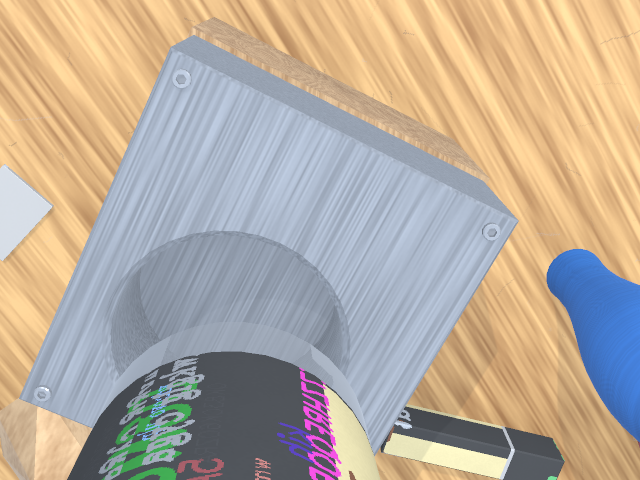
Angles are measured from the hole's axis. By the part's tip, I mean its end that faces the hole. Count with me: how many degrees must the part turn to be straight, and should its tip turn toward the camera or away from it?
6 degrees, toward the camera.

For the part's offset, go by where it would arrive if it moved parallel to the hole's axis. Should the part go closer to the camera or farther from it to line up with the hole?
Closer

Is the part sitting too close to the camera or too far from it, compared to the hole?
Too far

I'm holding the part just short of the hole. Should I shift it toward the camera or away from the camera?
I should shift it toward the camera.

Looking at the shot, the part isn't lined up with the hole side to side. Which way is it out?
Right

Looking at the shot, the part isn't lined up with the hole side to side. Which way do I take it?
Left

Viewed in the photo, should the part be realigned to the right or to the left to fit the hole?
Left
